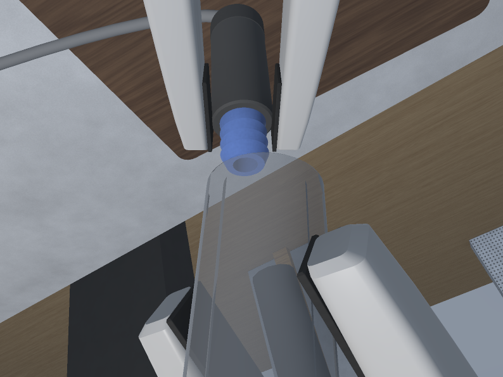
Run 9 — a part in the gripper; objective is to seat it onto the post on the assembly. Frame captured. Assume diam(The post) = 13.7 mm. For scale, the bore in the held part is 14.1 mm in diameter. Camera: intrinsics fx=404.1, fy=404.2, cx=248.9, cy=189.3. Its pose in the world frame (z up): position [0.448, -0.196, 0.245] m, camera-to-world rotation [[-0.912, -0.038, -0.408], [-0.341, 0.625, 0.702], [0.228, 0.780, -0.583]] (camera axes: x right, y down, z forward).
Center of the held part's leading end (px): (265,188)
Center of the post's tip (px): (245,165)
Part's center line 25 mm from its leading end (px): (261,342)
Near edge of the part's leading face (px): (264,150)
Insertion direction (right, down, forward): [-0.05, -0.84, 0.54]
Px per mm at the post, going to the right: 3.6
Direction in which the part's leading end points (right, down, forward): [0.04, -0.82, 0.57]
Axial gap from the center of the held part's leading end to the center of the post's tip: 28.8 mm
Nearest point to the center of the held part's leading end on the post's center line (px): (251,263)

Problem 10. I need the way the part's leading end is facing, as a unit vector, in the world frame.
[-0.24, -0.12, -0.96]

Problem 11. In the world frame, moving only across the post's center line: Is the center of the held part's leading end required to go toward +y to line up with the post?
Yes

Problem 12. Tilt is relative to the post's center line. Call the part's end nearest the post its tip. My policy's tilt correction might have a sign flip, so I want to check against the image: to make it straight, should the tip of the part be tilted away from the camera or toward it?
The tip should be tilted toward the camera.

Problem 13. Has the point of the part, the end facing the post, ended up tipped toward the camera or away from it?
Away from it

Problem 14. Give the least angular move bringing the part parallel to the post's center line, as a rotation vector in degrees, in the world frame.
[0, -6, 1]

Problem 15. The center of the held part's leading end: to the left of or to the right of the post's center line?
Right

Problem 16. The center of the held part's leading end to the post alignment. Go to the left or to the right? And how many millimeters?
Left, 3.7 mm

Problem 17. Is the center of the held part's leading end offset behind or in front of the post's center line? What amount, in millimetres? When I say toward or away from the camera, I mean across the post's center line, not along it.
In front, 32.2 mm

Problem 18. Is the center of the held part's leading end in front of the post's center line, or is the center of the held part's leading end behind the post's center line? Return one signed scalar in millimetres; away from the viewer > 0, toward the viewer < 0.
-32.2

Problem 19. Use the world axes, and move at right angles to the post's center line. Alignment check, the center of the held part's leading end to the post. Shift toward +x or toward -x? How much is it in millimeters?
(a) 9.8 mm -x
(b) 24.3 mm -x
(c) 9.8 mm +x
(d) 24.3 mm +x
a

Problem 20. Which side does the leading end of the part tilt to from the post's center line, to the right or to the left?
Right

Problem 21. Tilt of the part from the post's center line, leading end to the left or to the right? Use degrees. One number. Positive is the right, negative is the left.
5
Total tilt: 6 deg
